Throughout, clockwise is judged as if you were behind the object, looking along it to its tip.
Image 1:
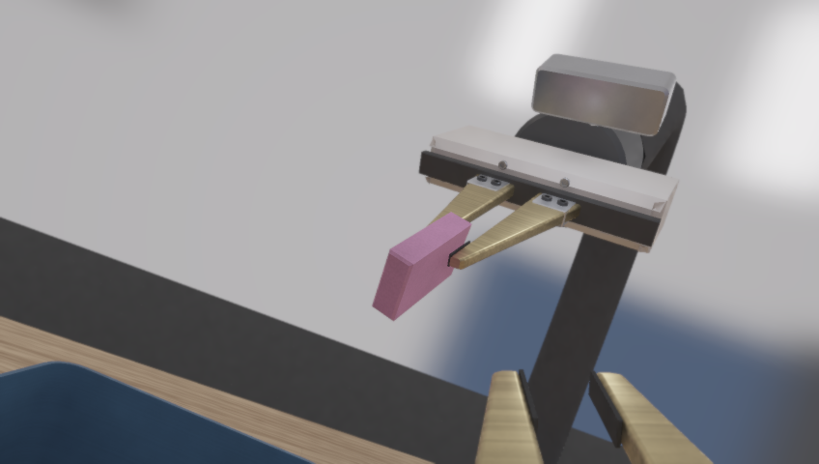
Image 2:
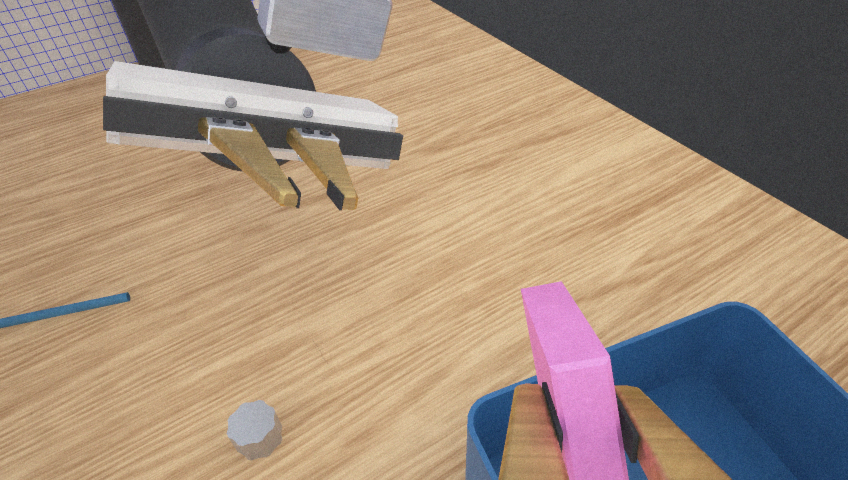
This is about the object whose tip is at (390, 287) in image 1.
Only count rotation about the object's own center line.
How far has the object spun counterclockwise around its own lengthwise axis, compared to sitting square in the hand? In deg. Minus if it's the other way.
12
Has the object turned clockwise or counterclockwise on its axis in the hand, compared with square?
counterclockwise
